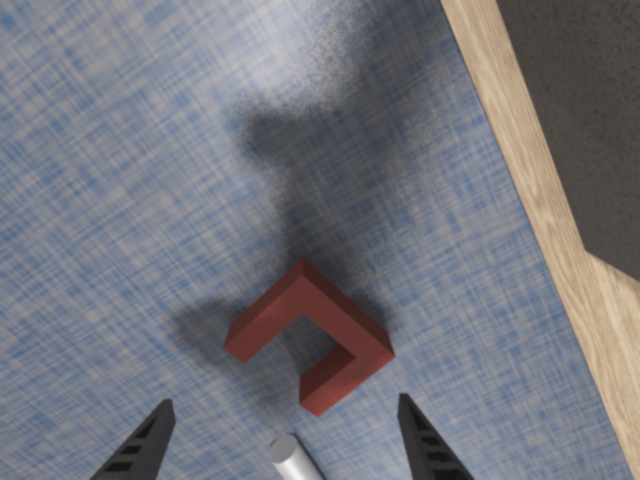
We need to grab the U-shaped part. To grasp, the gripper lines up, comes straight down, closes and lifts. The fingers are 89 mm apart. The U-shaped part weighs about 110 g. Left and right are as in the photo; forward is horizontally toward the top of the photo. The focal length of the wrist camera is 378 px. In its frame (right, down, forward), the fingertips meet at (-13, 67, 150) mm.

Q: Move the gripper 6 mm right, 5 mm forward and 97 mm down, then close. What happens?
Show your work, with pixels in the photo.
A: Open fingertips: (233, 283) and (374, 280)
Their height above the table: 32 mm
Way in: clear.
Between the pads: nothing. They close 4 mm short of it.
Answer: The fingers miss it, and close on air.

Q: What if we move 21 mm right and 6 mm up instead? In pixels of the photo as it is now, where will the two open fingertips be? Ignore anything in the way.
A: (224, 421) and (455, 415)

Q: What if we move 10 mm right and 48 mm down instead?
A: (224, 336) and (396, 332)

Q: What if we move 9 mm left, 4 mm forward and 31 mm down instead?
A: (174, 352) and (365, 348)

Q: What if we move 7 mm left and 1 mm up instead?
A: (156, 412) and (381, 406)

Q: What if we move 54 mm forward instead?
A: (151, 289) and (409, 285)

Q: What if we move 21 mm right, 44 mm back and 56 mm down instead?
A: (252, 391) and (405, 387)

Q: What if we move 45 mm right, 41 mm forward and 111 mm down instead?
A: (294, 221) and (434, 219)
